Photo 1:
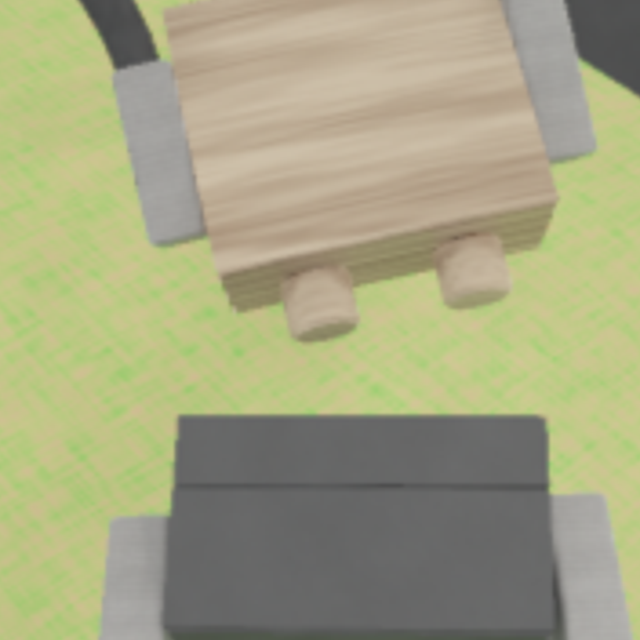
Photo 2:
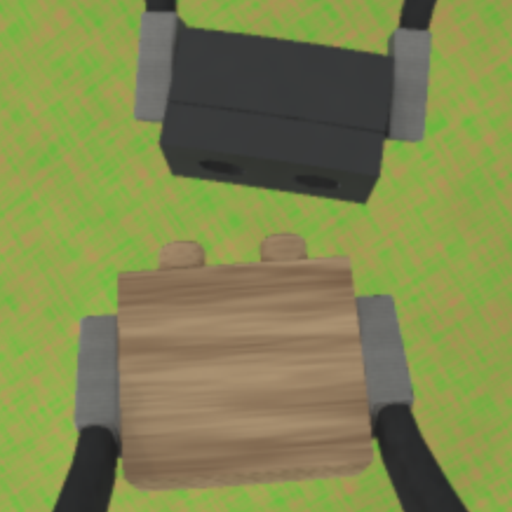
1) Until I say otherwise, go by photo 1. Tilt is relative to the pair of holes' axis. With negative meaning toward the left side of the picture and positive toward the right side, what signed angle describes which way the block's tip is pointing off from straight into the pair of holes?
+14°
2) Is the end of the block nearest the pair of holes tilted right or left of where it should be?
right
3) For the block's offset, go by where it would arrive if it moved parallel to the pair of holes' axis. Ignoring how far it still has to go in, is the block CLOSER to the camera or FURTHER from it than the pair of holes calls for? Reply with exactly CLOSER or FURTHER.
CLOSER
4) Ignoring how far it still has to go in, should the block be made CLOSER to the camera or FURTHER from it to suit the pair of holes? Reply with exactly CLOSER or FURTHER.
FURTHER
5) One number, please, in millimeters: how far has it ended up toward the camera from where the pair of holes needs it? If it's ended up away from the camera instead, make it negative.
+5.1 mm
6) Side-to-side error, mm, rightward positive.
4.4 mm
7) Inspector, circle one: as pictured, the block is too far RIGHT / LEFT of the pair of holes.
Right
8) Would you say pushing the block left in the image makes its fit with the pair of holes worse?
No
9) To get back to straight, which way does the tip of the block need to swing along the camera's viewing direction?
Toward the camera
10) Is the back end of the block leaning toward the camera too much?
Yes
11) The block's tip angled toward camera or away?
away
